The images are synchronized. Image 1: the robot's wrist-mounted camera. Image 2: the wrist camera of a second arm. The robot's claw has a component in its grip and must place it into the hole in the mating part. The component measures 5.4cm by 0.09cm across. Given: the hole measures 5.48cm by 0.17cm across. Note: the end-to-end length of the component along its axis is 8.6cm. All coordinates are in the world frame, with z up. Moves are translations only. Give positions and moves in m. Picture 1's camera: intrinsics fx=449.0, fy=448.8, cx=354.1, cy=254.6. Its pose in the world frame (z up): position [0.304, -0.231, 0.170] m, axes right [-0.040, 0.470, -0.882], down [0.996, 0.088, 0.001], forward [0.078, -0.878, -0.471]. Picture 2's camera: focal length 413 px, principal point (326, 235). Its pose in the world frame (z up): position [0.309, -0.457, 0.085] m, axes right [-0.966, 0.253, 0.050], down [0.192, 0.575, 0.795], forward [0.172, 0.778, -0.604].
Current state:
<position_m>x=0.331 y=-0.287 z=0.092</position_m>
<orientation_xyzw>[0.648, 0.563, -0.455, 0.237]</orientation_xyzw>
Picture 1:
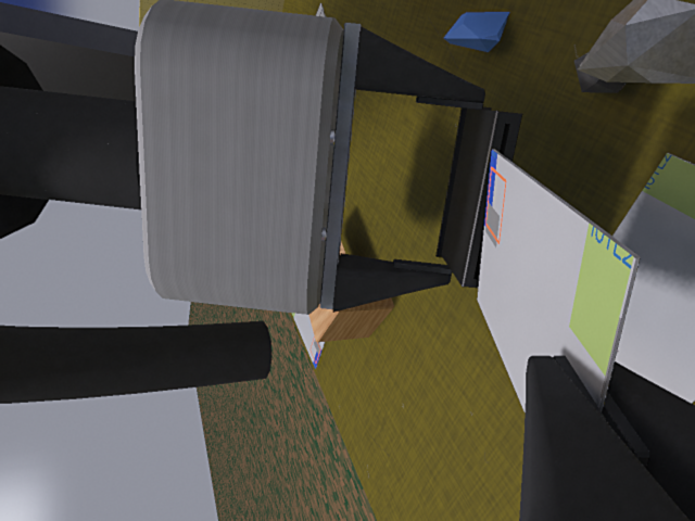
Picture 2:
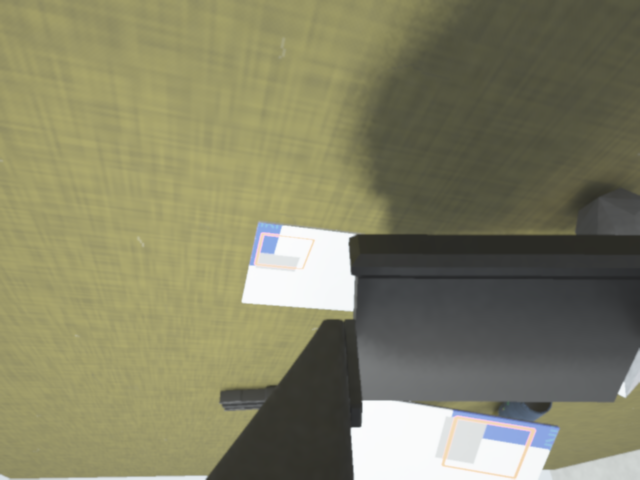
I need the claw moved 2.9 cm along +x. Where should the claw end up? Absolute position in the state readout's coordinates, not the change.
x=0.360 y=-0.287 z=0.092
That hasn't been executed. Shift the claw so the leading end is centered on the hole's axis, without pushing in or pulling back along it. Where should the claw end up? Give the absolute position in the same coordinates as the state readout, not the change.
x=0.324 y=-0.284 z=0.091
